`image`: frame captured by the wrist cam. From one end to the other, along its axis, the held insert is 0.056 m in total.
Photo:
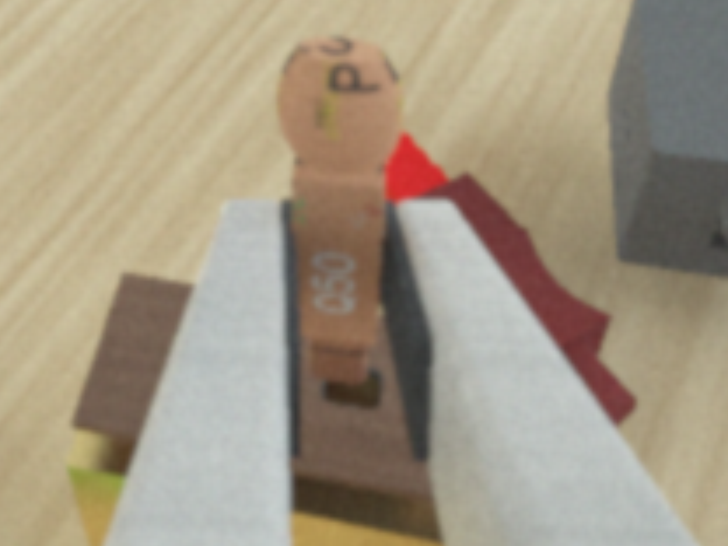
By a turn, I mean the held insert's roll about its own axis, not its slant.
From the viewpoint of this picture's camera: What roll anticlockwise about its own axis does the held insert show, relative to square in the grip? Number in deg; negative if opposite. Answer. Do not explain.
-9
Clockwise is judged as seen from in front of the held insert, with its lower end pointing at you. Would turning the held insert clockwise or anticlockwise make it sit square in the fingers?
Clockwise
